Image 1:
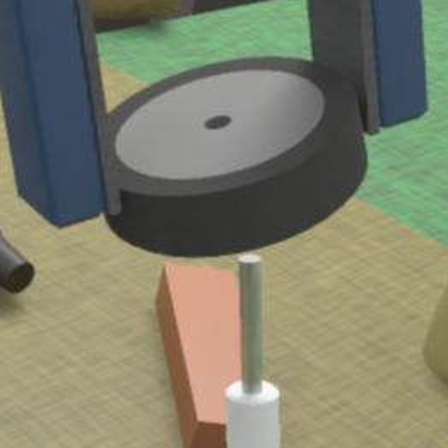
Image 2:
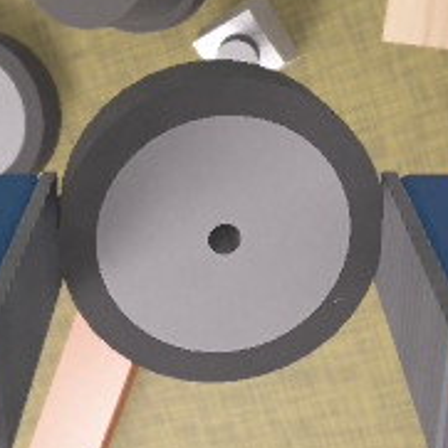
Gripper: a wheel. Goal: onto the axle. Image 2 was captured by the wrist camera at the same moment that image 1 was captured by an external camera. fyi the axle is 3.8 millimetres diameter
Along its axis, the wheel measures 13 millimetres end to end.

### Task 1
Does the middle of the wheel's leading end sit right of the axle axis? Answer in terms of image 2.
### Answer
yes

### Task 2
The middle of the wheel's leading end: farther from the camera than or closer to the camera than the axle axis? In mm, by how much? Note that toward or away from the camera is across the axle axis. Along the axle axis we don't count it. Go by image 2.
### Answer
2 mm closer

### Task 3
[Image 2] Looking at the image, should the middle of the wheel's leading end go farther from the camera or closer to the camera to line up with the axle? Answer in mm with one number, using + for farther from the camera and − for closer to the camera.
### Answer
2

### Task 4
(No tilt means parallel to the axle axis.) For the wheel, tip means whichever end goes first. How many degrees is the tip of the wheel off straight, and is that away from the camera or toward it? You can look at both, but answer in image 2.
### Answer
9.5°, away from the camera

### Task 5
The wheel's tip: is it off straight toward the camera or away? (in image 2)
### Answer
Away, by 9.5°.

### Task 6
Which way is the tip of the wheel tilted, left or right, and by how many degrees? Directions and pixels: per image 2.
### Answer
Left, 13.0 degrees

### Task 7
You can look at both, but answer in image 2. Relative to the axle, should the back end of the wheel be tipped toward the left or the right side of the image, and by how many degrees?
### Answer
Toward the left side, 13.0 degrees
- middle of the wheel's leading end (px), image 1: [233, 185]
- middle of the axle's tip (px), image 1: [249, 258]
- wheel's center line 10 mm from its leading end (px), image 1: [221, 135]
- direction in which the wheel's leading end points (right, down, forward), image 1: [0.31, 0.82, 0.47]
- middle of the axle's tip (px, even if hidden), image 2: [200, 174]
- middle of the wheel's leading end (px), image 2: [211, 207]
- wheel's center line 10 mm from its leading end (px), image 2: [221, 232]
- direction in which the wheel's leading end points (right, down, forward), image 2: [-0.10, -0.35, 0.93]
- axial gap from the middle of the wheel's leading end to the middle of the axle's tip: 15 mm
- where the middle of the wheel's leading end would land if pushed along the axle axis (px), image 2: [222, 167]
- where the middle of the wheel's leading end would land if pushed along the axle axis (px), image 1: [235, 265]
